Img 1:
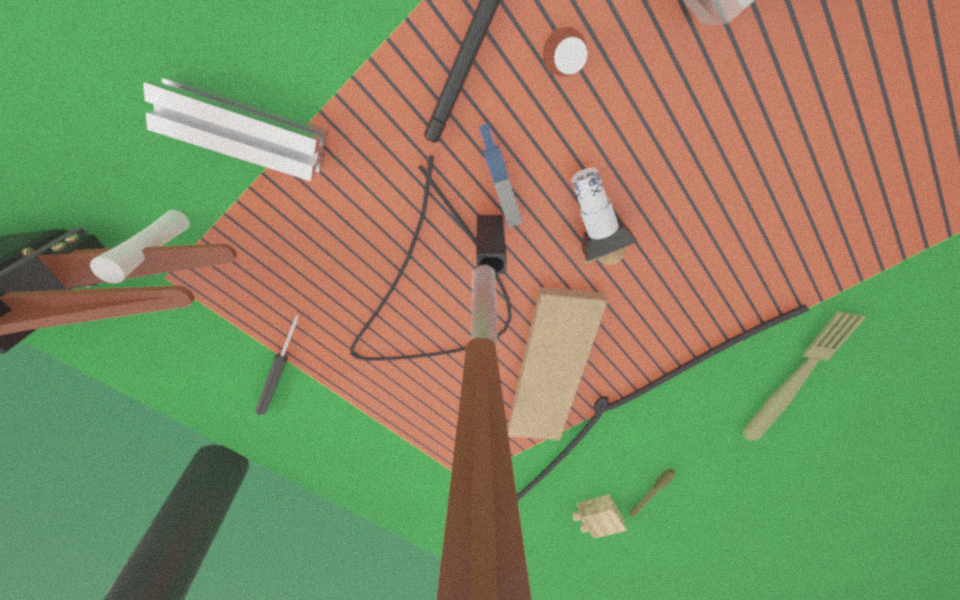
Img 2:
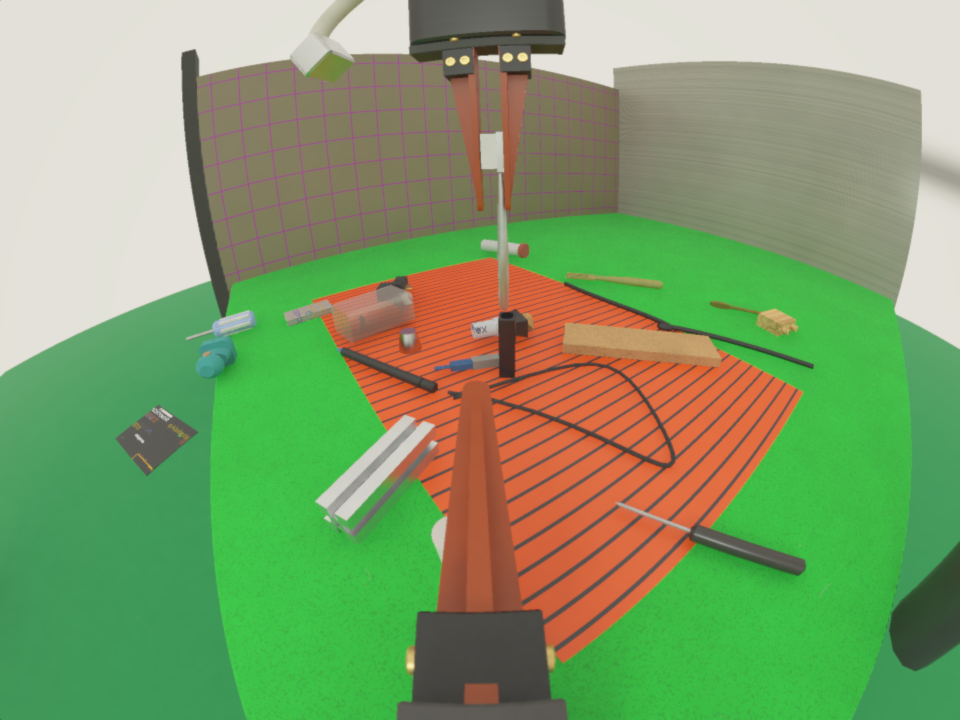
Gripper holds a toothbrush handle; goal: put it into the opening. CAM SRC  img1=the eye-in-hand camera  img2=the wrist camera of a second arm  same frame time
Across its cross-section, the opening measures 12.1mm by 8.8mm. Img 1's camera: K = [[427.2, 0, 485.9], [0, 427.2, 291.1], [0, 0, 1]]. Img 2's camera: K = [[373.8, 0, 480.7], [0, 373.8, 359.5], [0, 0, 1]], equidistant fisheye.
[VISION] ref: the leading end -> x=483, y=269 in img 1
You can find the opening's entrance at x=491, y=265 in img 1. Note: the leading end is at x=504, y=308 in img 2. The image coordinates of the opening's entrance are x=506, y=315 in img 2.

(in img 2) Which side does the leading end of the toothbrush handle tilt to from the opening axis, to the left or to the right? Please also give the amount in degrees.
0°
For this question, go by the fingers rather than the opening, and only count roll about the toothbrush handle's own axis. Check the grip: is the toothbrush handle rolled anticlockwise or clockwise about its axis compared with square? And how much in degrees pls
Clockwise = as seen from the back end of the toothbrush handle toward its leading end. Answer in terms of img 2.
anticlockwise, 6°
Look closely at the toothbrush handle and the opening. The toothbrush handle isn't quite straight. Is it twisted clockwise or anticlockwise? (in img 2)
anticlockwise
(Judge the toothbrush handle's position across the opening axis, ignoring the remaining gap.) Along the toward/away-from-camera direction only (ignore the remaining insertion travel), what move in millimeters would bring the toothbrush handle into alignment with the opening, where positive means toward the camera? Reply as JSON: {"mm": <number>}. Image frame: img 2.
{"mm": -3.4}
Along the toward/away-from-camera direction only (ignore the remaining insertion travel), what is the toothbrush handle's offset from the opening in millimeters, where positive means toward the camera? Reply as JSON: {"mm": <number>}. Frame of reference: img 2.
{"mm": 3.4}
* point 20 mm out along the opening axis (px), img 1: x=492, y=288
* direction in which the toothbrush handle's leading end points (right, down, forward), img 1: [-0.01, -0.56, 0.83]
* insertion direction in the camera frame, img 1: [-0.01, -0.56, 0.83]
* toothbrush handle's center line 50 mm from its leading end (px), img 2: x=502, y=233
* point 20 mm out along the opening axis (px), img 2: x=506, y=287
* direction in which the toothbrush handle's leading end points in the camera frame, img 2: [0.04, 0.87, 0.50]
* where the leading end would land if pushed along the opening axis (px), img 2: x=504, y=317
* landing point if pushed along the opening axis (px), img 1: x=483, y=262
